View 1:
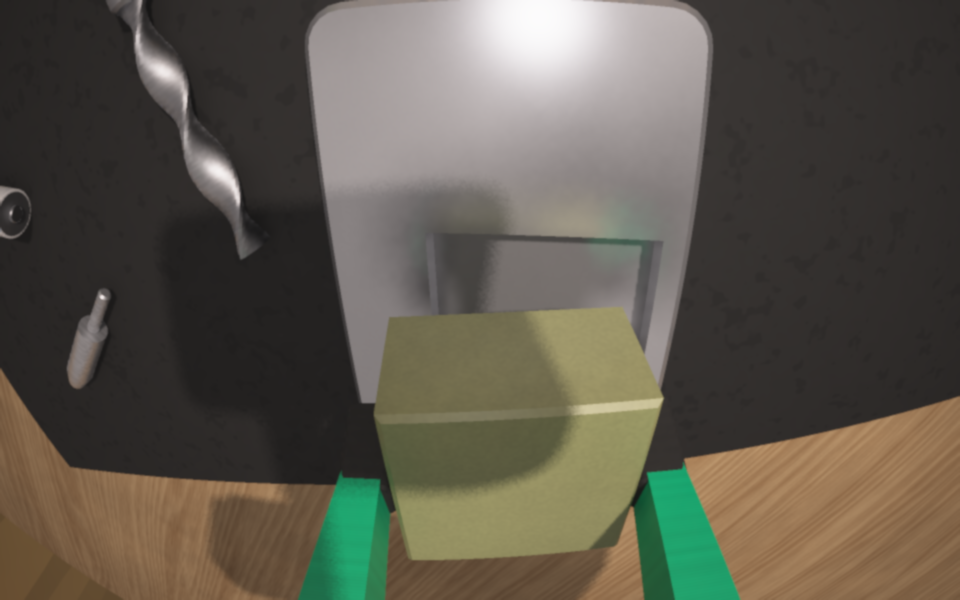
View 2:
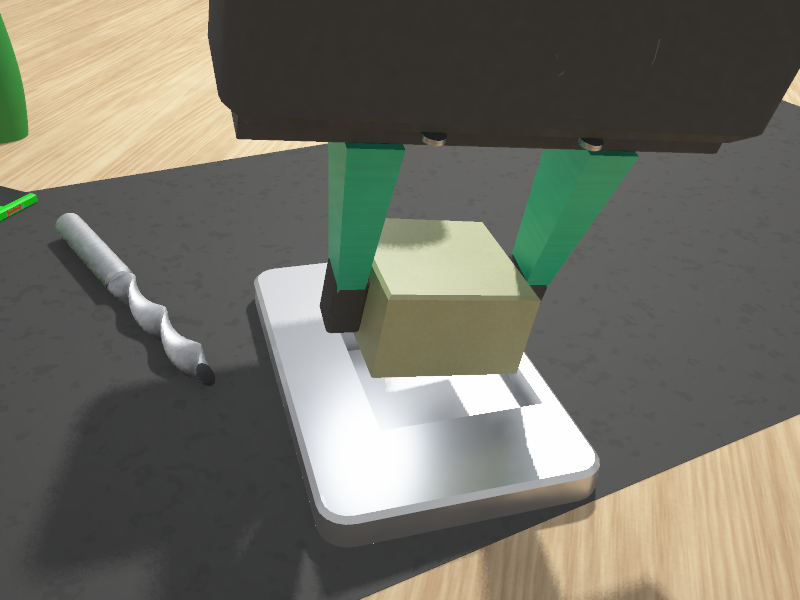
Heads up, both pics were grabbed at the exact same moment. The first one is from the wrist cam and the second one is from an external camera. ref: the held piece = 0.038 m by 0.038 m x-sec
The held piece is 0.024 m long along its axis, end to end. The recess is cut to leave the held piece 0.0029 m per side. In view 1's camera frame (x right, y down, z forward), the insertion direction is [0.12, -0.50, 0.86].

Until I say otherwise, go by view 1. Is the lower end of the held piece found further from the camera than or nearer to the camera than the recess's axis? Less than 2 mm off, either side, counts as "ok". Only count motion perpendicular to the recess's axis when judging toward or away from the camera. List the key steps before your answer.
View 1: leading end at (506, 394), recess at (540, 336)
View 2: leading end at (422, 332), recess at (436, 366)
Let g be the gap along the axis, d the offset away from view 1's camera, and s the offset to the right in view 1
s ≈ -5.8 mm
In view 1 it looks 10.9 mm out along the axis: 0.57 g + 0.82 d + 0.04 s = 10.9
In view 2 it looks 8.5 mm out along the axis: 0.8 g - 0.56 d + 0.2 s = 8.5
Solving: g = 14.5 mm, d = 3.5 mm
Final answer: Further
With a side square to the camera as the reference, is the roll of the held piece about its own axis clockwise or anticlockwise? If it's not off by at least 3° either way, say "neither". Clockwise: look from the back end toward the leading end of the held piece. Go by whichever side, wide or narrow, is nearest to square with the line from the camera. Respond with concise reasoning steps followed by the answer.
Across its leading end, its midline runs from (407, 398) to (602, 388)
Square to the camera, that would run from (408, 405) to (603, 381)
So it's rolled about 6° clockwise
Final answer: Clockwise
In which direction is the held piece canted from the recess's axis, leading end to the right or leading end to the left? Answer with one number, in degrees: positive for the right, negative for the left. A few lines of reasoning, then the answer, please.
Leading end at (506, 394)
20 mm back along its center line: (516, 481)
If it were straight, that would be at (496, 478)
The difference has a component of 19.7 px to the right
At about 6.45 px/mm, that's 19.7 / 6.45 = 3.1 mm
Its back end leans asin(3.1 / 20) = 9° that way, so its leading end points to the left
Final answer: -9
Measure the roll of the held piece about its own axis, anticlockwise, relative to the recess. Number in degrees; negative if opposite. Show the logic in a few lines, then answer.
Across its leading end, its midline runs from (407, 398) to (602, 388)
Matched to the recess, that would run from (407, 398) to (602, 388)
So it's rolled about 0°
Final answer: 0
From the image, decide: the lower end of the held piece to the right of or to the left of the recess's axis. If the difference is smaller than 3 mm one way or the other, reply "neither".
Left
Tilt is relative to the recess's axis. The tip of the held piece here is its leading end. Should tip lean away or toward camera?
away
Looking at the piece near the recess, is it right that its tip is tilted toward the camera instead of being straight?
Yes
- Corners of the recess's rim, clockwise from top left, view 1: (425, 232), (663, 240), (631, 418), (439, 409)
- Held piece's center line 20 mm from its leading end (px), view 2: (438, 266)
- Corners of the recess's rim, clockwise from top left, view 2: (340, 333), (481, 313), (542, 403), (380, 431)
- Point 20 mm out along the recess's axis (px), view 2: (440, 305)
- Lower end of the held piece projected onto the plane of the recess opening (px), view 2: (419, 376)
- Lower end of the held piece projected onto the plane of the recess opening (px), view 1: (510, 348)
